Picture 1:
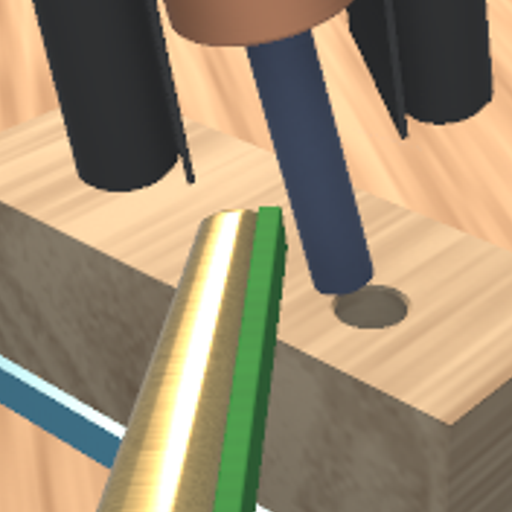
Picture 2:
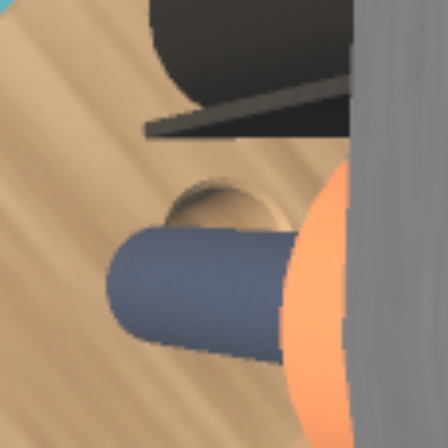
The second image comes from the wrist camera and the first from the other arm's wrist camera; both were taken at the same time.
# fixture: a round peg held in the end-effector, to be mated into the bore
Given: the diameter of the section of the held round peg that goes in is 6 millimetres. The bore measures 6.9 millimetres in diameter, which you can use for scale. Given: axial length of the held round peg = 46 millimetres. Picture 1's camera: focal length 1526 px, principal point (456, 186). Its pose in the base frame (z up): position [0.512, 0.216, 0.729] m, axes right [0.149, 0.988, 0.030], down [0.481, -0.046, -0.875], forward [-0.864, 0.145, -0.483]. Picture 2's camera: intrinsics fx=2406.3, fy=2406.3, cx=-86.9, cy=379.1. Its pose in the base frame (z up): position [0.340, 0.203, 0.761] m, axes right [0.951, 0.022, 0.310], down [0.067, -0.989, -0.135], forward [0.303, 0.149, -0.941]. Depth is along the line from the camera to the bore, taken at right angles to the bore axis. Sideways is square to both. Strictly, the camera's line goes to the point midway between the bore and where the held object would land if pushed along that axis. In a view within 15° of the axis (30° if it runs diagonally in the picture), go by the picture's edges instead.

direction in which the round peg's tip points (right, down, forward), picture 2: [-0.32, -0.08, 0.95]
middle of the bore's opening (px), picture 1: (371, 306)
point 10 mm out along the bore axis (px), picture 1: (371, 214)
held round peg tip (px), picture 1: (343, 276)
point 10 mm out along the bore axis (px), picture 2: (320, 211)
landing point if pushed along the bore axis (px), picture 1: (343, 283)
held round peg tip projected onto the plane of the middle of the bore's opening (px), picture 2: (154, 287)
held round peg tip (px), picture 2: (161, 284)
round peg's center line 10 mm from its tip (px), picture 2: (249, 294)
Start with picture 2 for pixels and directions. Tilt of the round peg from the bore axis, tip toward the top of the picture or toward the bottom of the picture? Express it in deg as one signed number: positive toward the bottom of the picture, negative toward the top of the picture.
-12
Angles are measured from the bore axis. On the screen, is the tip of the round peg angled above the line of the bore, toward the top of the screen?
Yes
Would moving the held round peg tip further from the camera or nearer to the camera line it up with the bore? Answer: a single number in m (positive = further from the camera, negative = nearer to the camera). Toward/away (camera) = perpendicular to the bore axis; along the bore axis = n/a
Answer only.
+0.0047
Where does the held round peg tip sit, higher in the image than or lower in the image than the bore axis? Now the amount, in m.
lower, 0.0002 m
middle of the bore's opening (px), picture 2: (229, 250)
